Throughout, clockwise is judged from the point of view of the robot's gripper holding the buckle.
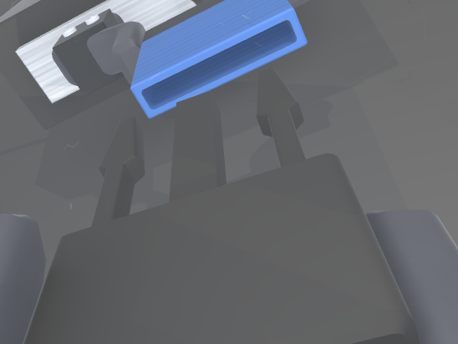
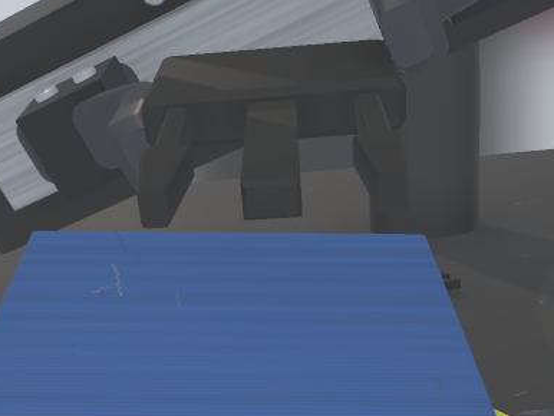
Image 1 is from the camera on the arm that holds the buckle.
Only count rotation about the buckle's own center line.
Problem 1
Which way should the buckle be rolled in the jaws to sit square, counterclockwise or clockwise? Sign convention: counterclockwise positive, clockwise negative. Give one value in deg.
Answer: -21

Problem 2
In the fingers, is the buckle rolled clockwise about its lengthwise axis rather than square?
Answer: no
